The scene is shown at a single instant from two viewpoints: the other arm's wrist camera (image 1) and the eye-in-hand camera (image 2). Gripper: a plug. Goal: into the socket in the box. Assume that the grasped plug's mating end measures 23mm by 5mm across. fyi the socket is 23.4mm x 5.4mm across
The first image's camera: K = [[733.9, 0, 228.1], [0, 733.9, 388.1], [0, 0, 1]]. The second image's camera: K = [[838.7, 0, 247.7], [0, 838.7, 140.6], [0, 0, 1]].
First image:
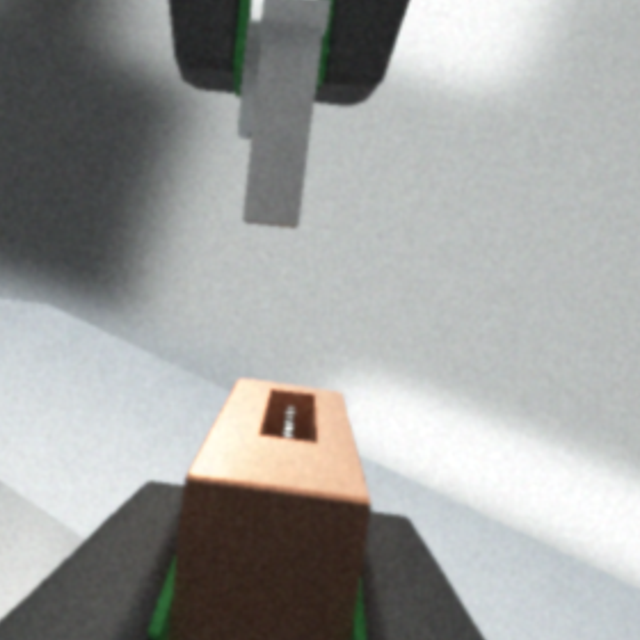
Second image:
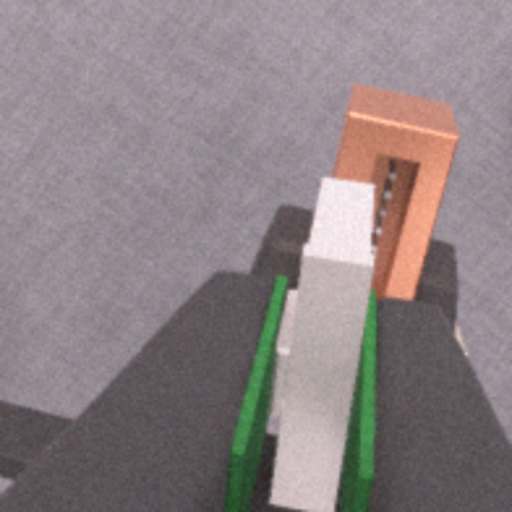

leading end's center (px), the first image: x=266, y=223
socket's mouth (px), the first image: x=290, y=411
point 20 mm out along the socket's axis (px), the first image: x=315, y=216
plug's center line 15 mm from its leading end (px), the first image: x=284, y=69
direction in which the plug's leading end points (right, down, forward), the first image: [-0.10, 0.97, 0.23]
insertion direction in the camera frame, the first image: [-0.11, 0.98, 0.19]
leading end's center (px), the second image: x=333, y=283
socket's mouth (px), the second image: x=376, y=244
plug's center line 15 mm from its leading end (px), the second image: x=322, y=368
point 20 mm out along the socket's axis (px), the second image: x=374, y=324
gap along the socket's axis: 19 mm
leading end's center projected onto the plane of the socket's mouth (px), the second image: x=342, y=214
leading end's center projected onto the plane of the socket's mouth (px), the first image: x=246, y=400
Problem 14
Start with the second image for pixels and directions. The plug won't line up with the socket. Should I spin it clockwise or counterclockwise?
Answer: Spin it 5.0° clockwise.
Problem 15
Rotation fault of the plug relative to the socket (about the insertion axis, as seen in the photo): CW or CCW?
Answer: CCW
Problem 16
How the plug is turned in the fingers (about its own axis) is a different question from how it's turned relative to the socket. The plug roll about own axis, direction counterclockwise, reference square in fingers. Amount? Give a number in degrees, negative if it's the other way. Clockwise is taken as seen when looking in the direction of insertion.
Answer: 0.0
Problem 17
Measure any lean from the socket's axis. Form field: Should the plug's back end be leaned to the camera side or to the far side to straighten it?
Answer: The back end should be leaned 2.5° to the camera side.
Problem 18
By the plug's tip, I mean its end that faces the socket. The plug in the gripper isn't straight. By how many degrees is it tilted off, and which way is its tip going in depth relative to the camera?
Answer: 2.5°, tip toward the camera
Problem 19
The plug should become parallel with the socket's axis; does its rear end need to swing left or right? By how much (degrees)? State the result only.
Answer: right, 0.5°
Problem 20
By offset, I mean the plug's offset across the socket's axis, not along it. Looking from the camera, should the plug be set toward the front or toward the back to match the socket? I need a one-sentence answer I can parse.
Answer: It should be set toward the back.
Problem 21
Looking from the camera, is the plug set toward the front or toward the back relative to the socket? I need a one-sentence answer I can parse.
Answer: It is set toward the front.
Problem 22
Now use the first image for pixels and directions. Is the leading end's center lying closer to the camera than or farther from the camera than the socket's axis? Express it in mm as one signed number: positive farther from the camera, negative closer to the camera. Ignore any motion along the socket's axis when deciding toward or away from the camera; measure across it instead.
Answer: 3
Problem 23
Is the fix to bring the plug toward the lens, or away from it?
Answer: Toward the lens, 3 mm.
